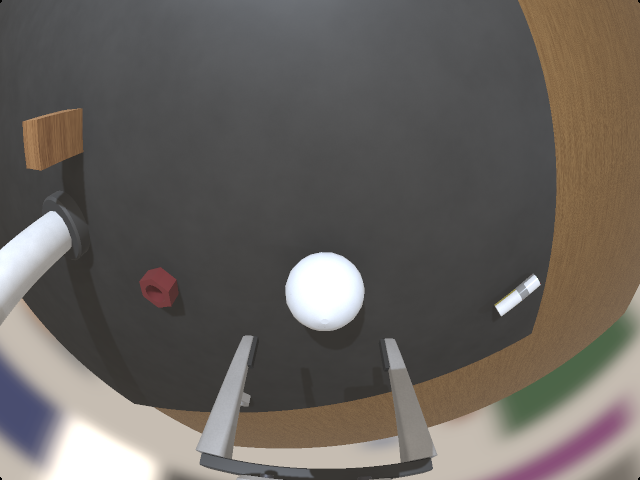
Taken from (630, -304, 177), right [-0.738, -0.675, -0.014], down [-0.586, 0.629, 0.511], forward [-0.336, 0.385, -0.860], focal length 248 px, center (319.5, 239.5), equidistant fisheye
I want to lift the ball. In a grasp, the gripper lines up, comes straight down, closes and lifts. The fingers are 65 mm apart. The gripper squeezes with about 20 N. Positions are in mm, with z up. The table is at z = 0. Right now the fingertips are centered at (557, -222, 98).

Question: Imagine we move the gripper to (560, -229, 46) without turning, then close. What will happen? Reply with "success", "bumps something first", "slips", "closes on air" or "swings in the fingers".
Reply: closes on air

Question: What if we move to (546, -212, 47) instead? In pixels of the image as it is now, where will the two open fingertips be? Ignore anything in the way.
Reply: (277, 294) and (366, 296)

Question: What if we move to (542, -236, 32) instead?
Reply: (303, 267) and (390, 268)

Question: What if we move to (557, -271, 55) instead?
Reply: (321, 240) and (427, 242)

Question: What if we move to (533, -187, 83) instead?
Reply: (264, 356) and (357, 359)
